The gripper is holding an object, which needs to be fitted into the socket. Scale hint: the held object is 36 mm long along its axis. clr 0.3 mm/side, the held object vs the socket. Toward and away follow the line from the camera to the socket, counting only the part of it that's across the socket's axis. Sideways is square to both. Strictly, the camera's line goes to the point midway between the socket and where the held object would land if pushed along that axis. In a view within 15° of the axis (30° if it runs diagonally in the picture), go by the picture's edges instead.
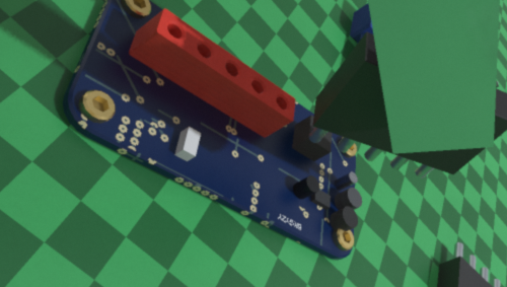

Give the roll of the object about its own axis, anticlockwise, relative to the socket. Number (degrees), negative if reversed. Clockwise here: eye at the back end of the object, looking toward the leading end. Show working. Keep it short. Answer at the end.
Across its leading end, its midline runs from (309, 136) to (424, 175)
Matched to the socket, that would run from (309, 136) to (424, 175)
So it's rolled about 0°
Final answer: 0

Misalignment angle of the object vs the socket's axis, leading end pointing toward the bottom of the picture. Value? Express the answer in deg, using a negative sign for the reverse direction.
+14

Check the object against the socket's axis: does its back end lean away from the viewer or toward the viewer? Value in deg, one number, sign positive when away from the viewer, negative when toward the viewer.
-14

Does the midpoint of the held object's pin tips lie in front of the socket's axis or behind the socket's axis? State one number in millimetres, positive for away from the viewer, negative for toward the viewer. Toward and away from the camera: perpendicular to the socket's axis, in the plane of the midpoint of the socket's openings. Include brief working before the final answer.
Leading end at (369, 156), socket at (233, 68)
Gap along the axis ≈ 8.6 mm
Pushed straight in, it lands at (345, 168)
Its miss has a component of 41.6 px away from the viewer
Scale that way ≈ 2.35 px/mm
Offset = 41.6 / 2.35 = 17.7 mm
Final answer: +17.7

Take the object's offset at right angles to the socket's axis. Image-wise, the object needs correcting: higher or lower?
Higher

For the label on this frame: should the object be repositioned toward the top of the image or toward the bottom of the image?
Top
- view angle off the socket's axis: 52 degrees
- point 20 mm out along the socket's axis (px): (291, 28)
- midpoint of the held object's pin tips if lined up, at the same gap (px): (257, 52)
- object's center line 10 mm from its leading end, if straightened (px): (398, 141)
